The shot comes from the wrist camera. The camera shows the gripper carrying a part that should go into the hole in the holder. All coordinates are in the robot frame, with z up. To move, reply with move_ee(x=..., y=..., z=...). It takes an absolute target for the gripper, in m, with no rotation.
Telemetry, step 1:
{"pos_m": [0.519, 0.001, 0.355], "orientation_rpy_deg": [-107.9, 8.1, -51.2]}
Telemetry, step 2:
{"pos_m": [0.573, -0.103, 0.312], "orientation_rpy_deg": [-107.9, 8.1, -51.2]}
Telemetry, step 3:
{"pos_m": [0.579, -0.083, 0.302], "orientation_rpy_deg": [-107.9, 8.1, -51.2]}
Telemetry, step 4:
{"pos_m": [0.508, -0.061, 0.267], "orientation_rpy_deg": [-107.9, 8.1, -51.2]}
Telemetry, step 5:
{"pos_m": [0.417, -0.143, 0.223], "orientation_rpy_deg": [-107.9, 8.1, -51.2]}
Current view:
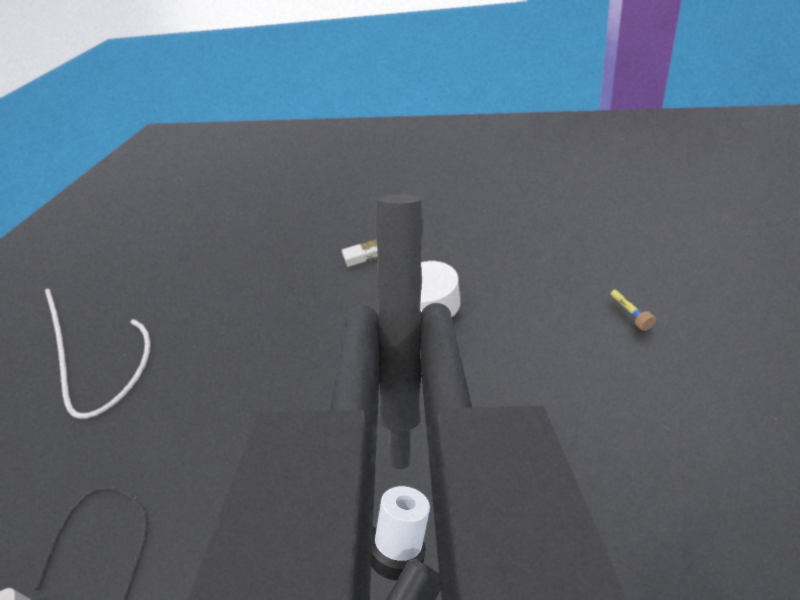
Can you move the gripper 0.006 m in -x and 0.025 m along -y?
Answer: move_ee(x=0.411, y=-0.168, z=0.223)

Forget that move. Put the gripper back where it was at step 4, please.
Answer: move_ee(x=0.508, y=-0.061, z=0.267)
